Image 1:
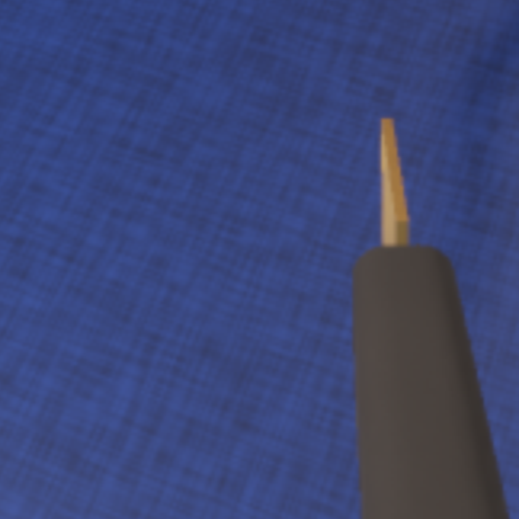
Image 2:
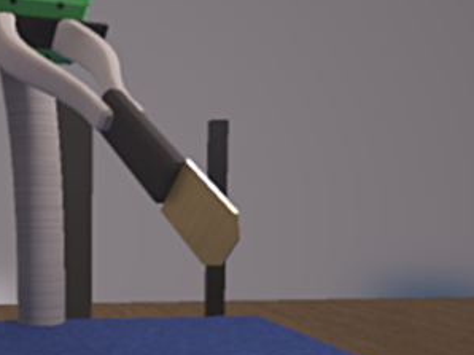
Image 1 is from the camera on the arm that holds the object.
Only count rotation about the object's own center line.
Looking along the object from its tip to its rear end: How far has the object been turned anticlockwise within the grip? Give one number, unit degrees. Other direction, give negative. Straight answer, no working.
-3.3
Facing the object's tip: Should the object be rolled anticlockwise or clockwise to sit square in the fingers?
anticlockwise
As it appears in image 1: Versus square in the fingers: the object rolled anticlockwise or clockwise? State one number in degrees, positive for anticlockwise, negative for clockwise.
3.3
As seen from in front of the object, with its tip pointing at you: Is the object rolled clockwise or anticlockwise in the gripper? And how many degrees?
clockwise, 3.3°
